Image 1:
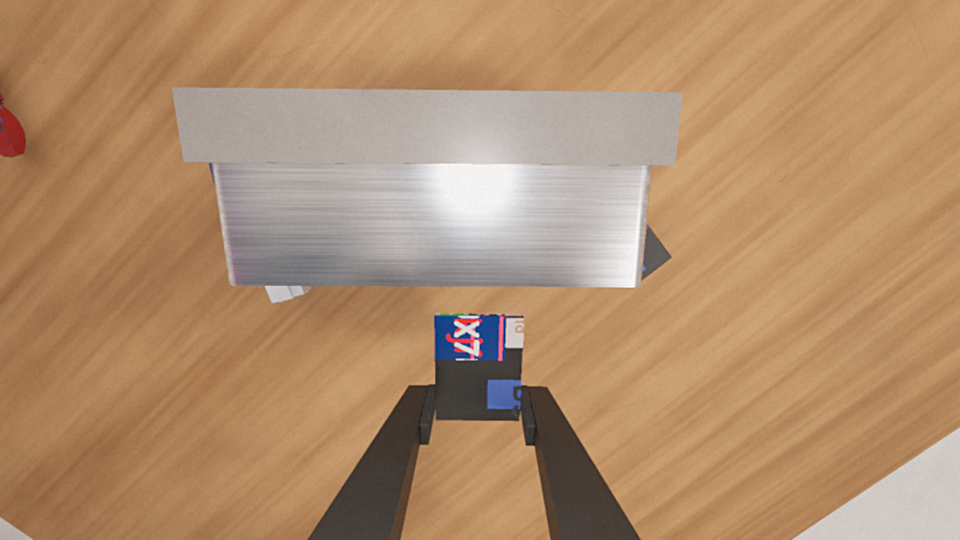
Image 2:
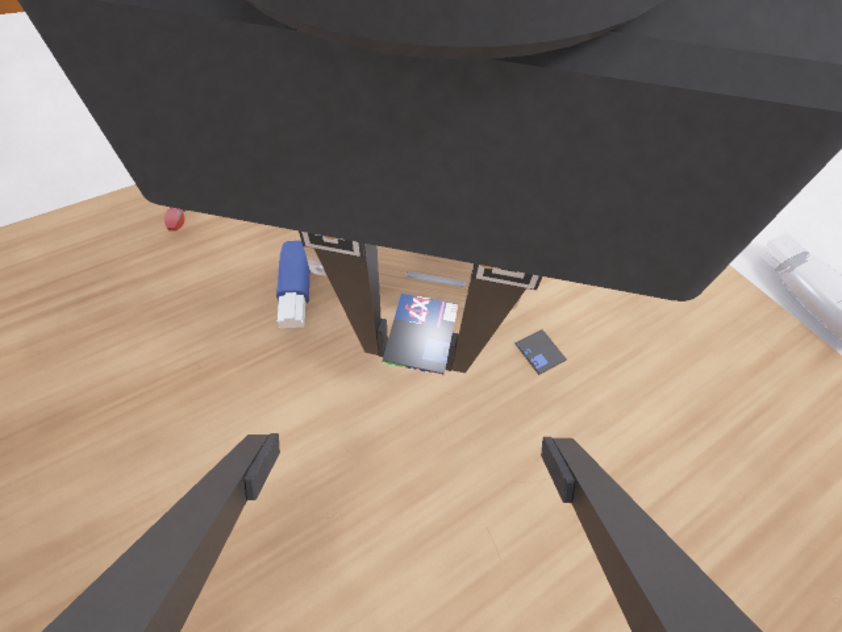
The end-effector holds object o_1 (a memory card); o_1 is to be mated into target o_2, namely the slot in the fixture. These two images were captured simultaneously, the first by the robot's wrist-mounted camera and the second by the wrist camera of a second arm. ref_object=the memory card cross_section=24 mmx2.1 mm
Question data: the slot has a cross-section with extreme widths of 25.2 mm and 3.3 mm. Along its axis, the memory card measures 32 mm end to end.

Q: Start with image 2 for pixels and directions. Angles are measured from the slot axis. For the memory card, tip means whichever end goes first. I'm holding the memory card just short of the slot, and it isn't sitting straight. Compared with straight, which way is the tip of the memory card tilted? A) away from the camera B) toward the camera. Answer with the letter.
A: B
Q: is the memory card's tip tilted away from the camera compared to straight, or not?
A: no
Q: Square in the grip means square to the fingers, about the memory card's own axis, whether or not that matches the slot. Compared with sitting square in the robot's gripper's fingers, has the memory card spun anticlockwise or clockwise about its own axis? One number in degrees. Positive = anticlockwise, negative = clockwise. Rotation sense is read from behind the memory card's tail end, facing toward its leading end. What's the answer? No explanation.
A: 0
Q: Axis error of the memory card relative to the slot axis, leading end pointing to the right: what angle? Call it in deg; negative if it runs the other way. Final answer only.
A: 1
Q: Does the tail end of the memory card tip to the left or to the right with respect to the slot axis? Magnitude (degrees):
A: Left, 1°
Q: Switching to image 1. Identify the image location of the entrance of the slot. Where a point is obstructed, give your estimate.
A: (480, 270)
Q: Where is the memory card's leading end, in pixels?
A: (479, 314)
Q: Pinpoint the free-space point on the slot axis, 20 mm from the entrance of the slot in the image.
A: (480, 340)
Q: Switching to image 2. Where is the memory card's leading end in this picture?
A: (429, 299)
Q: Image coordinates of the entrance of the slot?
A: (435, 279)
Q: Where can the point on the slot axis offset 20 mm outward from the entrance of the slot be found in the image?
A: (426, 317)
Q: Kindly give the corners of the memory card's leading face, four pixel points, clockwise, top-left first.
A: (401, 292), (458, 303), (457, 306), (401, 295)
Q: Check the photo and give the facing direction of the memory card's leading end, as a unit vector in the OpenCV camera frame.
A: [0.21, -0.83, 0.52]
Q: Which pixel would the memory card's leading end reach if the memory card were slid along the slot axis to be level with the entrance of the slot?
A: (434, 277)
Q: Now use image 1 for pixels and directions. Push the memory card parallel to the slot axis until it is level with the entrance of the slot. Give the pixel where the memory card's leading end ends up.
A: (479, 271)
